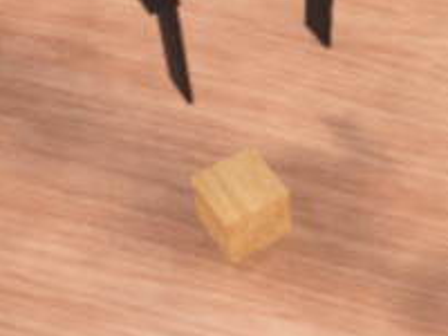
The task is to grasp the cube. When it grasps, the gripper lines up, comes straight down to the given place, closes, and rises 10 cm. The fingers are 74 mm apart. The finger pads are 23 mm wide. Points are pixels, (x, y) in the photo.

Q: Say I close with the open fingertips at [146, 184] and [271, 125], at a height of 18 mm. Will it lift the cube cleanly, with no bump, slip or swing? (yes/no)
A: no
